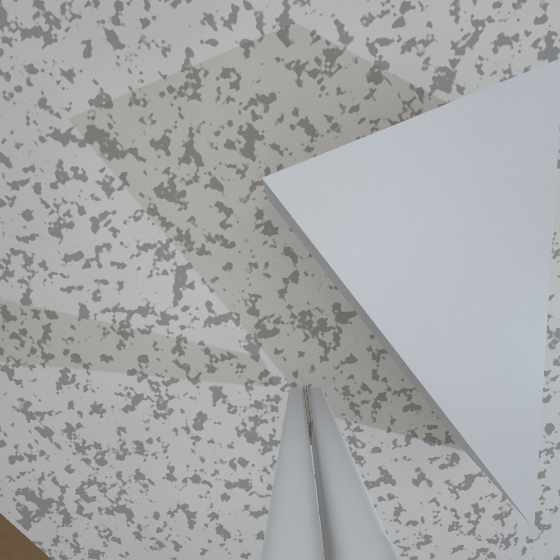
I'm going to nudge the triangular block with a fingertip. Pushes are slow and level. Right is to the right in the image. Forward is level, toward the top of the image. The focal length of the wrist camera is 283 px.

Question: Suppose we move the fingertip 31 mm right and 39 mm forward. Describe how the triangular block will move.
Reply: It slides along with almost no turn.

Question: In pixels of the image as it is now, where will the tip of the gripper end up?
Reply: [398, 286]

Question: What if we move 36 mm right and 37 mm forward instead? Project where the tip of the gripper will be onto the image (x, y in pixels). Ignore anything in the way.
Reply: [413, 294]

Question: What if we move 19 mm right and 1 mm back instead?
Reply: [358, 397]
